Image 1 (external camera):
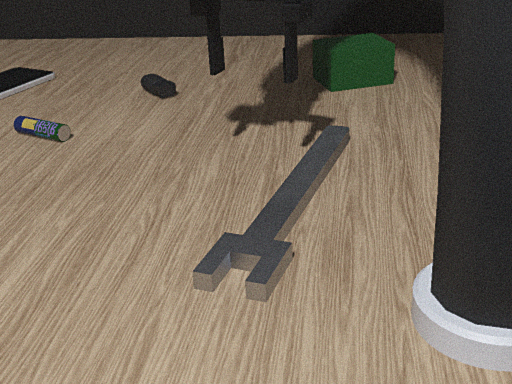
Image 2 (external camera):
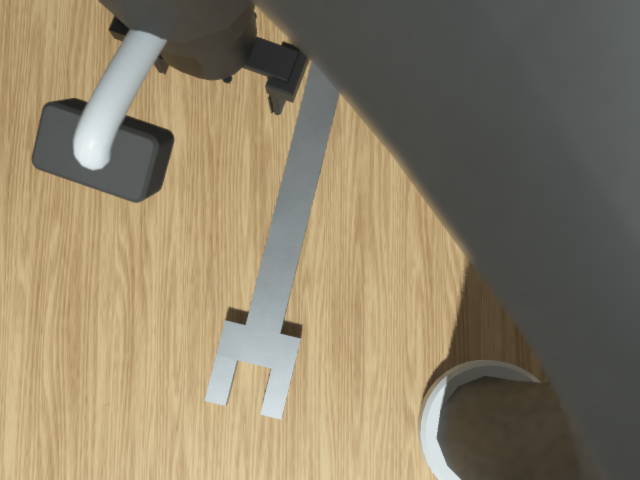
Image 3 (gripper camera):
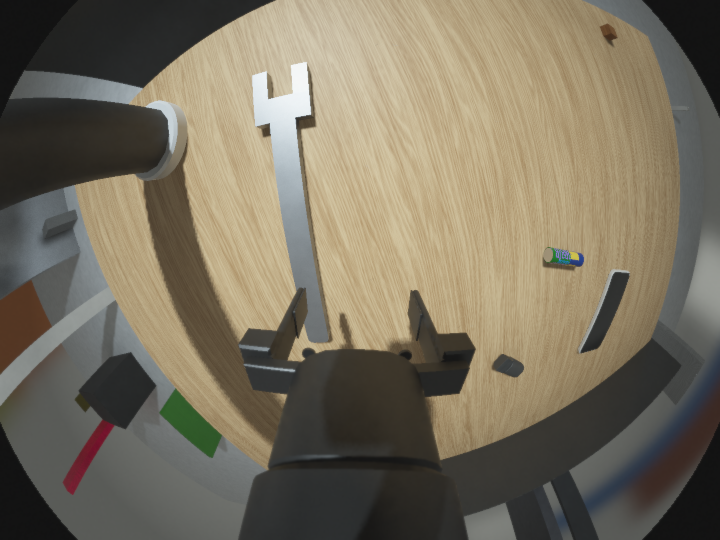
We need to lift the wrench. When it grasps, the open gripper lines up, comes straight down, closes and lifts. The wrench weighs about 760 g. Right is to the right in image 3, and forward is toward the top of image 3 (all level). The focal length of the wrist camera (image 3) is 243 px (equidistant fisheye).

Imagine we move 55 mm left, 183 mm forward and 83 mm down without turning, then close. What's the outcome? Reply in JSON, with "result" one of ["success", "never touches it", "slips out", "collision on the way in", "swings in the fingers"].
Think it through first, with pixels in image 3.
Open fingertips: (264, 73) and (333, 65)
Their height above the table: 3 mm
Way in: a finger hits the wrench at (259, 73).
Answer: {"result": "collision on the way in"}

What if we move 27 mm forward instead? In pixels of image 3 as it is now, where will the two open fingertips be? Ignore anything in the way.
(303, 259) and (412, 262)

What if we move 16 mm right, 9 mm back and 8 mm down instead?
(333, 306) and (427, 307)

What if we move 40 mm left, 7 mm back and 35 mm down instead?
(268, 286) and (348, 288)

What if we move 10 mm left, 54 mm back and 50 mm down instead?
(312, 325) and (383, 327)

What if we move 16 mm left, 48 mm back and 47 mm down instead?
(304, 321) and (376, 323)

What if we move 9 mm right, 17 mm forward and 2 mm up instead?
(318, 276) and (426, 278)

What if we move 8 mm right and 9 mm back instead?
(320, 311) and (419, 313)

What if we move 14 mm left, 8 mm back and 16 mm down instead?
(293, 298) and (384, 301)
